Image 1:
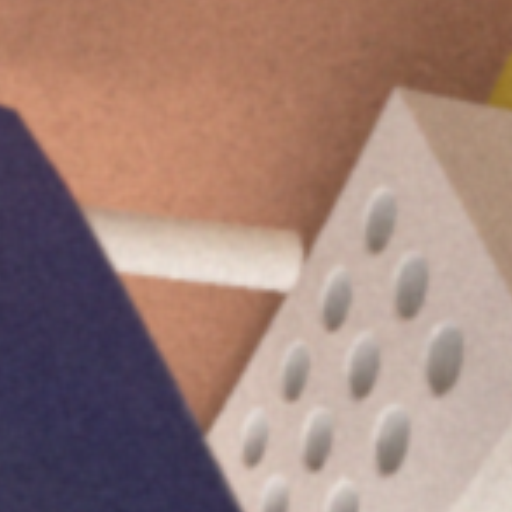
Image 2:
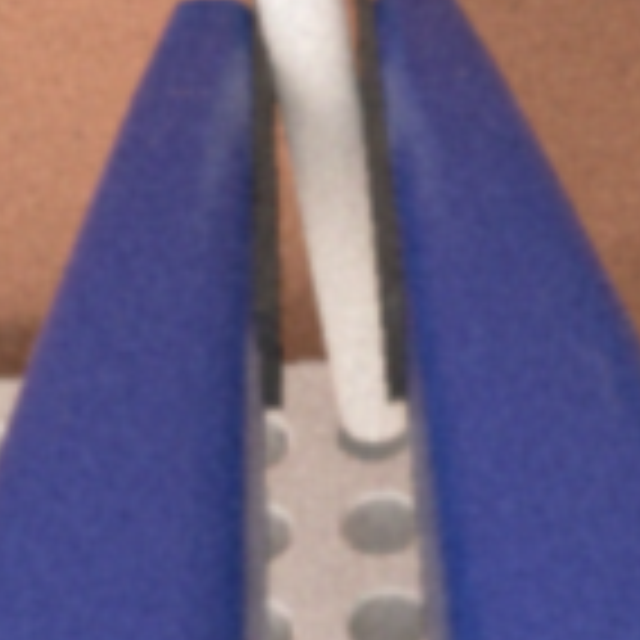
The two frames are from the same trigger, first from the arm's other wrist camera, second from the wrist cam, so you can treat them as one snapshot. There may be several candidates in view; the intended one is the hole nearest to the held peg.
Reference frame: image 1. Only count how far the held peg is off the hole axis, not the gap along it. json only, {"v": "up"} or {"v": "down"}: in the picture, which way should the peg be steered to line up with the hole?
{"v": "down"}
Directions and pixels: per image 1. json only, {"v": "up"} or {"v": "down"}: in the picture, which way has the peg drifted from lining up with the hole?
{"v": "up"}
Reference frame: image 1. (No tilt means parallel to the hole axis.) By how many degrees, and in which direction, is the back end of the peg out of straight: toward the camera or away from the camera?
2°, away from the camera
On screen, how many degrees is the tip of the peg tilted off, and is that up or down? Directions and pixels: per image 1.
3°, up
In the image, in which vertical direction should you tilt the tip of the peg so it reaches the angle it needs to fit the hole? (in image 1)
Down
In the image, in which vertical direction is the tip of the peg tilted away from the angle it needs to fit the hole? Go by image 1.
Up
